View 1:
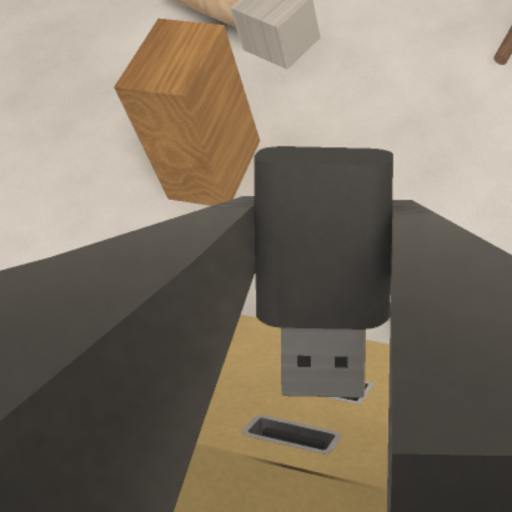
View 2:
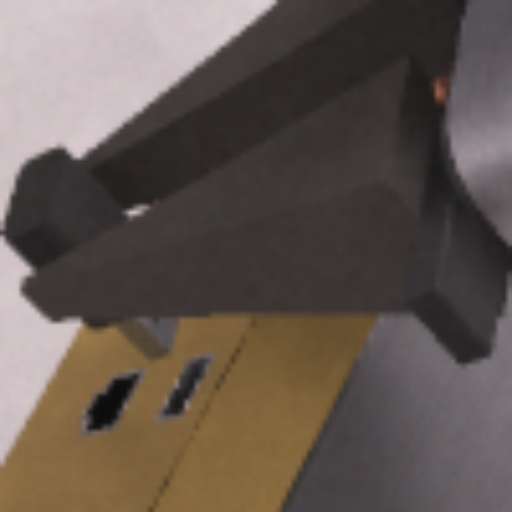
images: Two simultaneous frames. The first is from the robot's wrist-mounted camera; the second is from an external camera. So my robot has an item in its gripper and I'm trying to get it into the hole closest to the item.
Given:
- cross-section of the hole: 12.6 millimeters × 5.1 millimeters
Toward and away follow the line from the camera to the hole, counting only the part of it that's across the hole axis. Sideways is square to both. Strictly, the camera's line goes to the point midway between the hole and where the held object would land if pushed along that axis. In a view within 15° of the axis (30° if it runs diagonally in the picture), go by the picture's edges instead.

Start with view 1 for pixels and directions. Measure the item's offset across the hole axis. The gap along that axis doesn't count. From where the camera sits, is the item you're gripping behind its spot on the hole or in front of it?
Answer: In front
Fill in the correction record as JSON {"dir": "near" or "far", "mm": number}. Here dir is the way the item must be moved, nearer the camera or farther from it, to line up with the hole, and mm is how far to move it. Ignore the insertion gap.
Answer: {"dir": "far", "mm": 2}
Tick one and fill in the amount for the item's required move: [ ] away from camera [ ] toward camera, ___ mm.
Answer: Away from camera, 2 mm
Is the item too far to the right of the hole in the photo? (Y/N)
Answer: Y
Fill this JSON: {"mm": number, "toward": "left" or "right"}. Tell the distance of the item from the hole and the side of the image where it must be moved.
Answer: {"mm": 4, "toward": "left"}
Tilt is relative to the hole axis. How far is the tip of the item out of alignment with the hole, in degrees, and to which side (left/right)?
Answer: 5 degrees, right
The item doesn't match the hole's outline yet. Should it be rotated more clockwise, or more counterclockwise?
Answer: It should be rotated more clockwise.
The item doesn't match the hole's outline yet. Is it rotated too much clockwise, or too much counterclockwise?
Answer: It's rotated too much counterclockwise.
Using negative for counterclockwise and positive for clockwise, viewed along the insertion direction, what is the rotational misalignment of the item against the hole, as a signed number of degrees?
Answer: -14°
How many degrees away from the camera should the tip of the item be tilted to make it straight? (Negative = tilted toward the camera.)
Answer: -3°
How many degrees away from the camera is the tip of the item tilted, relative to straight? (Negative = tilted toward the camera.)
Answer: 3°
